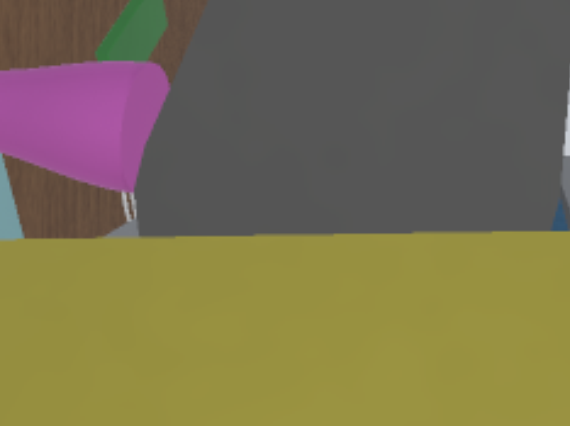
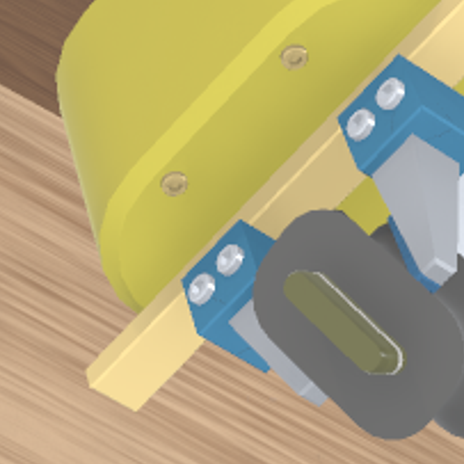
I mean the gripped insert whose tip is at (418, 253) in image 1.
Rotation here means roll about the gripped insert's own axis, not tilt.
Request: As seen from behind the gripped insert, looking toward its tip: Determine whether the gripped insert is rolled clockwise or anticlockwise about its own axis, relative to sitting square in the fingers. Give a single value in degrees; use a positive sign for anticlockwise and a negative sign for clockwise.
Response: -9
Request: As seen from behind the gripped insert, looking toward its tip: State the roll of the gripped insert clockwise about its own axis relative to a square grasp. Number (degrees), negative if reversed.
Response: 9
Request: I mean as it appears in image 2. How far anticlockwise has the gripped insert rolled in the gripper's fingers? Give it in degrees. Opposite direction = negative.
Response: 9
